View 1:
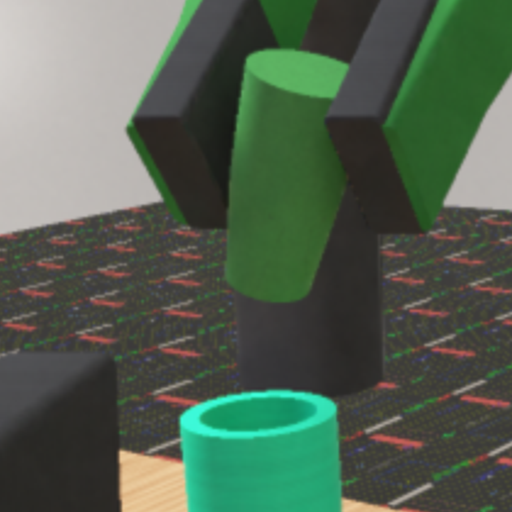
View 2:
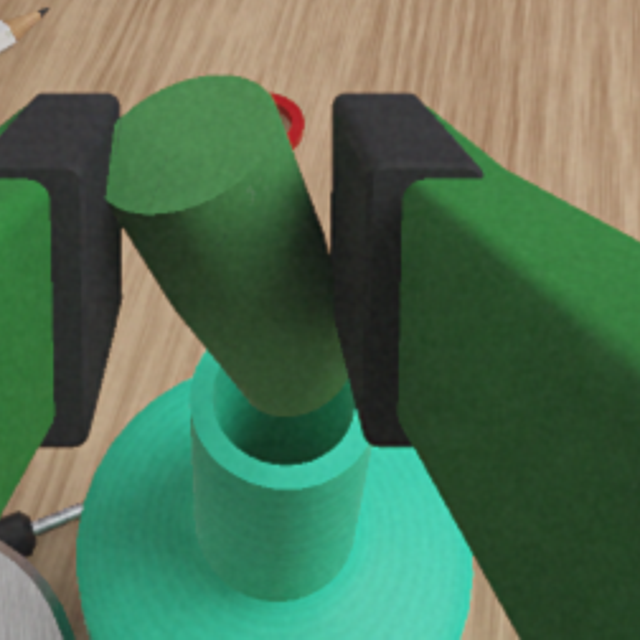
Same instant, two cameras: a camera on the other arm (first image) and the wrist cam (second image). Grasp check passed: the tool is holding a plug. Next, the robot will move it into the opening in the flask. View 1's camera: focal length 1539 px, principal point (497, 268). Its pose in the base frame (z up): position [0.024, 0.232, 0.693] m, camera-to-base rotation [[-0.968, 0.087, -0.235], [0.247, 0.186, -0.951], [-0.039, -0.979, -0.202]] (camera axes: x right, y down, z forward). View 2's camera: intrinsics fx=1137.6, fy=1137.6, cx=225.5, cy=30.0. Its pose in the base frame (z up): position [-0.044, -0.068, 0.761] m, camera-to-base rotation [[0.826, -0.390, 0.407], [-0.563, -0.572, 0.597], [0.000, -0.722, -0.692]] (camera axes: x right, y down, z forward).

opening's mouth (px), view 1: (258, 413)
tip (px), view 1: (267, 281)
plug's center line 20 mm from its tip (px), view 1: (289, 170)
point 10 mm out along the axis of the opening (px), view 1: (254, 353)
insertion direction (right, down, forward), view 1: [0.04, 0.98, 0.20]
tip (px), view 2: (295, 364)
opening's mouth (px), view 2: (283, 396)
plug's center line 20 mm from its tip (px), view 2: (239, 250)
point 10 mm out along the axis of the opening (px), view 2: (286, 357)
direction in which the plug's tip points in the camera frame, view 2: [0.33, 0.76, 0.55]
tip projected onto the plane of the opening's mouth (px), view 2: (289, 446)
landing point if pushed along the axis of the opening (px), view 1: (276, 401)

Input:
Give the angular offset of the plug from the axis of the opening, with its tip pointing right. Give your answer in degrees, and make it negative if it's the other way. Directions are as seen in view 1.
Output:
-13

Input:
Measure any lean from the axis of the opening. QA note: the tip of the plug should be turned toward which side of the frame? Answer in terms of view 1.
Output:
Right

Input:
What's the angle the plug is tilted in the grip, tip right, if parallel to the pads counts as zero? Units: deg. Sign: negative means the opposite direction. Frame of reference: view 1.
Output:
-19

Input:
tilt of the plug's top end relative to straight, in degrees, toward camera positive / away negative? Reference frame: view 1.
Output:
+16°

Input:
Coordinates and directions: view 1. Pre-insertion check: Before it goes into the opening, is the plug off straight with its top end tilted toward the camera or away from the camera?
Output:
Its top end is tilted 16° toward the camera.

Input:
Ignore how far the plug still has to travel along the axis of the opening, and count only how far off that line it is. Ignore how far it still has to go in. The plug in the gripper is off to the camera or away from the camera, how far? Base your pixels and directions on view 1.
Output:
Away from the camera, 6.3 mm.

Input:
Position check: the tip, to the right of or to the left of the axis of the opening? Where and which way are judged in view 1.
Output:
right
